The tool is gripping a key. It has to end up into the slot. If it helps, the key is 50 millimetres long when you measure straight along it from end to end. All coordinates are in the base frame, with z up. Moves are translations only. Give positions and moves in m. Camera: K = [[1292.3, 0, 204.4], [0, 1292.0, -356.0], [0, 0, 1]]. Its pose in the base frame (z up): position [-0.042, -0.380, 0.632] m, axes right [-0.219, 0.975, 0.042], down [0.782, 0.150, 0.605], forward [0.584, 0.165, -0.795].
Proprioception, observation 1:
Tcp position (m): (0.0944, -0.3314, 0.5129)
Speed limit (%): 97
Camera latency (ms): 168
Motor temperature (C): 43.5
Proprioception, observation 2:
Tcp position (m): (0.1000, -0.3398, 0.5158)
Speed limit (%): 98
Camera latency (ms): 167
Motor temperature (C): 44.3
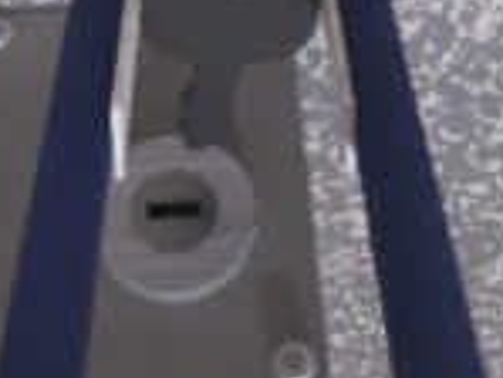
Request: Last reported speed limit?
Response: 98%
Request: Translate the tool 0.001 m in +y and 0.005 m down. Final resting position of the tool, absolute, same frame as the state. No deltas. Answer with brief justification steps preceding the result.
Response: Now at (0.1000, -0.3398, 0.5158)
Move by (0.0000, 0.0010, -0.0050)
x: 0.1000 + 0.0000 = 0.1000
y: -0.3398 + 0.0010 = -0.3388
z: 0.5158 - 0.0050 = 0.5108
Final answer: (0.1000, -0.3388, 0.5108)
